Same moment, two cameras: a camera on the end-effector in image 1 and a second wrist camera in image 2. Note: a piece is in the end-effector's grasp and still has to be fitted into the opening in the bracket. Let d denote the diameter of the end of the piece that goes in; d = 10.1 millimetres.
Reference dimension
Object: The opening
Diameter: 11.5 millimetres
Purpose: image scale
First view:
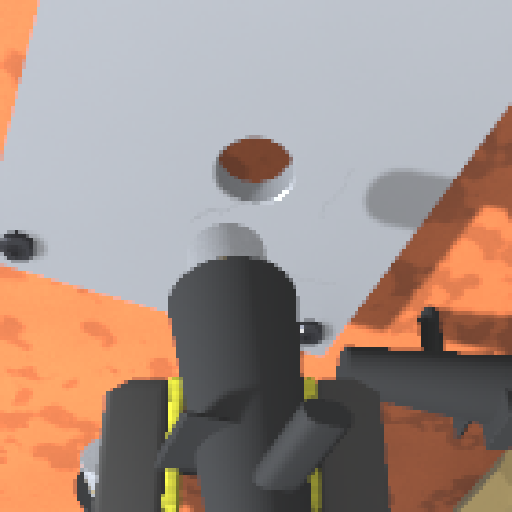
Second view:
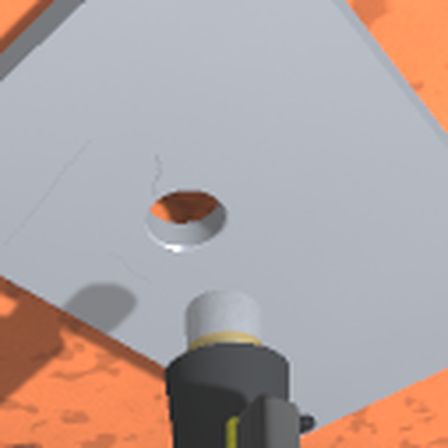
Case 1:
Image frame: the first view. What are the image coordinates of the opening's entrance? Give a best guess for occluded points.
(255, 172)
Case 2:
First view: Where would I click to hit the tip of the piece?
(225, 251)
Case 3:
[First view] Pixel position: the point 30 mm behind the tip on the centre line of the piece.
(249, 434)
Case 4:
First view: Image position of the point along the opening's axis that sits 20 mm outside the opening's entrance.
(255, 266)
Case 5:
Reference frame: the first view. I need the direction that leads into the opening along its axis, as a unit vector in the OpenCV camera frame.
[0.00, -0.79, 0.62]
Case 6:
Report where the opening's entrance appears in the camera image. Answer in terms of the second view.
(186, 221)
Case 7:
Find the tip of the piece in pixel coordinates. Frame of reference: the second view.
(222, 310)
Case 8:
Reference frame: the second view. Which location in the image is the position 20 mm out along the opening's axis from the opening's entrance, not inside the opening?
(199, 330)
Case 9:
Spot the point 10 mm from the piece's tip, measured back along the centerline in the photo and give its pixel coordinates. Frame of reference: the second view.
(227, 375)
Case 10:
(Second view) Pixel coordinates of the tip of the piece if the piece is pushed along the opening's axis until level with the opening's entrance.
(208, 206)
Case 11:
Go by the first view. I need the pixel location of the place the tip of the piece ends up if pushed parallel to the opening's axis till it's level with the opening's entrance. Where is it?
(228, 163)
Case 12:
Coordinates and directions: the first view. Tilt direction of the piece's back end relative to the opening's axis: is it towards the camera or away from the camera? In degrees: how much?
0 degrees
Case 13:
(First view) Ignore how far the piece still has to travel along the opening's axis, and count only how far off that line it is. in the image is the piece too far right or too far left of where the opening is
too far left
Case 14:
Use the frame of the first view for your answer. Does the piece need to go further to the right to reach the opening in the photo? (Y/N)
Y
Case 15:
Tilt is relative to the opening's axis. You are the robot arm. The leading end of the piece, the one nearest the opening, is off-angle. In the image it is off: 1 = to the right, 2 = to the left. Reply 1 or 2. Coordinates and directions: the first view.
2
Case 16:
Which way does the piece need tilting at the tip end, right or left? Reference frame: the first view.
Right
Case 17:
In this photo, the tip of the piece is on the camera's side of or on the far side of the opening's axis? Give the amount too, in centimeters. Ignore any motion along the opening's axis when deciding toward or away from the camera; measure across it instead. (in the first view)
Camera's side, 0.16 cm
